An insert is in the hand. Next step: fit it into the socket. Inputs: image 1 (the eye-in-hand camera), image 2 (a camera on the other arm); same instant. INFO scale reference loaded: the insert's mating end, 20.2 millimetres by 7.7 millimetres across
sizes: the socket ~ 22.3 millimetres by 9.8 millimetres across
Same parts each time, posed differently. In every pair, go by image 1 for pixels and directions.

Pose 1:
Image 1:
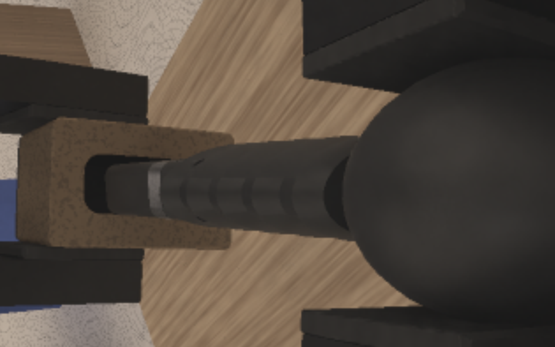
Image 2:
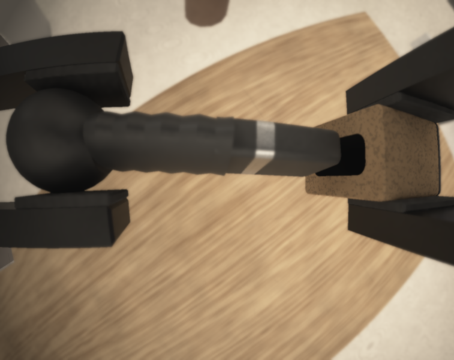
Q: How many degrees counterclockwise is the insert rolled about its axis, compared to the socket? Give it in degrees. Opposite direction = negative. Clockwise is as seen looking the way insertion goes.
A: 9

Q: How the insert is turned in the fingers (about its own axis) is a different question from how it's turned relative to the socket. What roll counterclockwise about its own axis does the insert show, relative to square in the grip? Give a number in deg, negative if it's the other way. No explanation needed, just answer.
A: 9

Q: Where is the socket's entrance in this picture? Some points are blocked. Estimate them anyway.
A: (147, 186)

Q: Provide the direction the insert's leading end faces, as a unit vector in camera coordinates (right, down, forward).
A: [-0.47, -0.07, 0.88]

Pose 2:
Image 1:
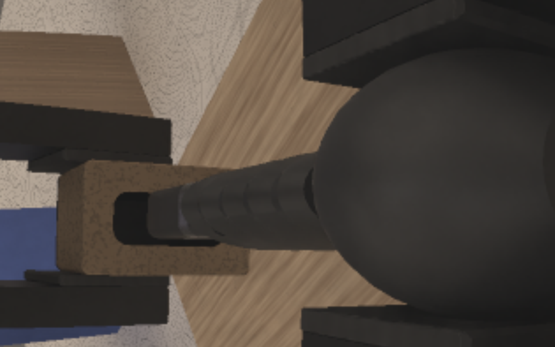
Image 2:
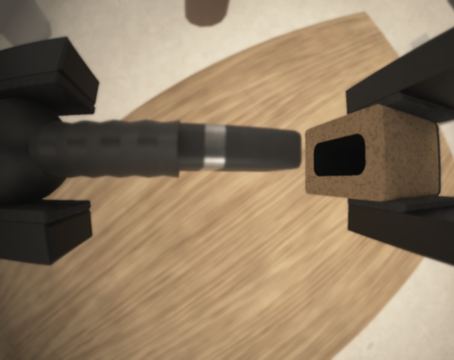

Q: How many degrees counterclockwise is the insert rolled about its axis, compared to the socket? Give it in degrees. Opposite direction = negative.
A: 0

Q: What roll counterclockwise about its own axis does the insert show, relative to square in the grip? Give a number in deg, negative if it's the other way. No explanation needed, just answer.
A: 0

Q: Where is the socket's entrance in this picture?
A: (171, 219)

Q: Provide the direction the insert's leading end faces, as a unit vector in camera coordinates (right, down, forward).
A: [-0.32, 0.01, 0.95]

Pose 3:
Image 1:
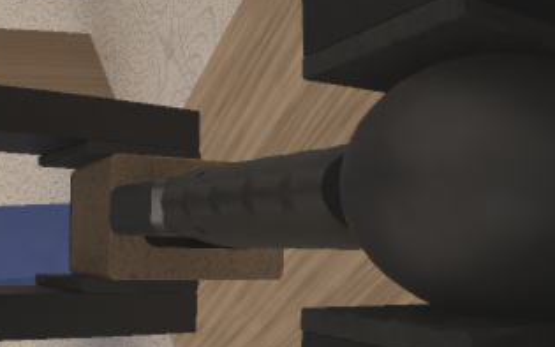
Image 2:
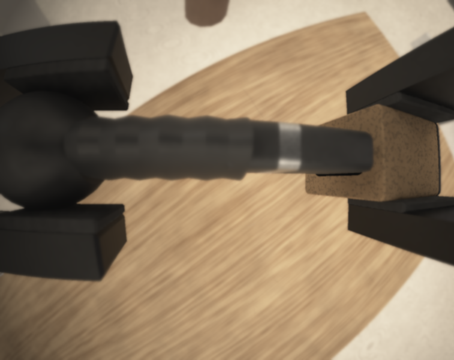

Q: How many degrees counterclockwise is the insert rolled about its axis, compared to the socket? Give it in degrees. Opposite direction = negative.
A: 0

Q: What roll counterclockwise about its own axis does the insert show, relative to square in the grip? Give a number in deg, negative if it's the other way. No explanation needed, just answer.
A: 0

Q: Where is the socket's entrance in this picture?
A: (203, 219)

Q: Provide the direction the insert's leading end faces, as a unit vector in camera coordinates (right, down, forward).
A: [-0.46, 0.01, 0.89]

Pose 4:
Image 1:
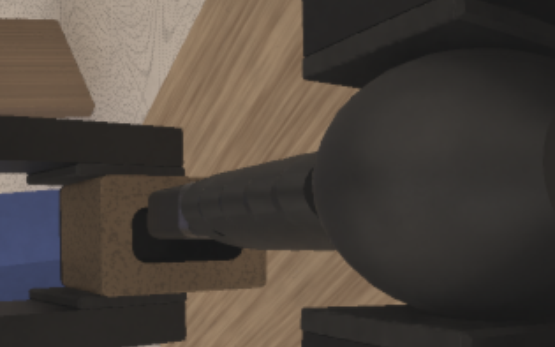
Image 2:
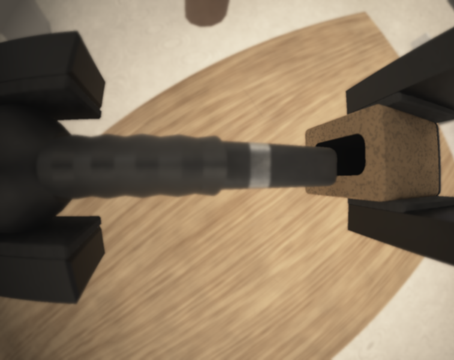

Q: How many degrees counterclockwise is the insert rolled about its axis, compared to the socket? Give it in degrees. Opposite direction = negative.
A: -3

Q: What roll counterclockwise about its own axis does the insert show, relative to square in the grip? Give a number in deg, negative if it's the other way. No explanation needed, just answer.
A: 0

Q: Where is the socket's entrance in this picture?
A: (189, 234)

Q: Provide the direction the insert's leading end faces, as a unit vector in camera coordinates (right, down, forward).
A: [-0.32, 0.01, 0.95]
